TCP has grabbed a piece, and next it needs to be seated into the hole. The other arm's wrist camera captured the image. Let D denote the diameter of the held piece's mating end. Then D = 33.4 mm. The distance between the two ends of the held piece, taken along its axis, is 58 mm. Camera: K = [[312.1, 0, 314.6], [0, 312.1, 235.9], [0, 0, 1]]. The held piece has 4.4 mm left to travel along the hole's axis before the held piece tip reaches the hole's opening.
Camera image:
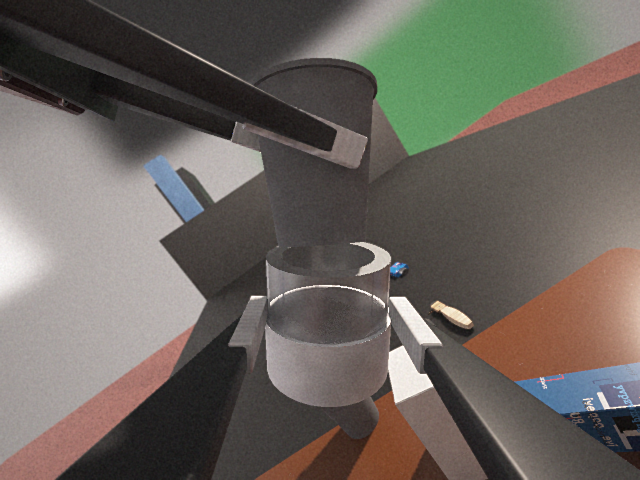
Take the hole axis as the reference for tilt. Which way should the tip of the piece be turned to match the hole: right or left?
Left
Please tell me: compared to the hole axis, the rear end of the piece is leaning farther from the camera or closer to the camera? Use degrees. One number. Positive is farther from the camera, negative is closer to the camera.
14
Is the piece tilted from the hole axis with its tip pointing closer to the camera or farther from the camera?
closer
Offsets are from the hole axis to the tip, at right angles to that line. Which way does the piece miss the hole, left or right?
left
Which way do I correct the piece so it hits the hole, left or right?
right
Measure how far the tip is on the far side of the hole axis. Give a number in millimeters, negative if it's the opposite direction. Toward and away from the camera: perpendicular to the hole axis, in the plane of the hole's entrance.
-1
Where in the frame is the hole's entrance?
[327, 254]
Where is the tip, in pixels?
[321, 243]
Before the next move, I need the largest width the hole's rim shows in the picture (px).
94 px
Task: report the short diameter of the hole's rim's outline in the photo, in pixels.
29 px
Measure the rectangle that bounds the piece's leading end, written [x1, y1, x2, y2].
[278, 240, 365, 247]
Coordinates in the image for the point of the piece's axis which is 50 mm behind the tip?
[313, 114]
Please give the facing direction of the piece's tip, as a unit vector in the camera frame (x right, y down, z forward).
[0.07, 1.00, 0.00]
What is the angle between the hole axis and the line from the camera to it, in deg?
72°
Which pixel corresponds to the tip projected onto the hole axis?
[327, 243]
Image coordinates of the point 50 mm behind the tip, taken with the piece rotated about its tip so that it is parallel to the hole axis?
[322, 104]
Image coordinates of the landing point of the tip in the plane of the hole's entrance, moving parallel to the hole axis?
[321, 254]
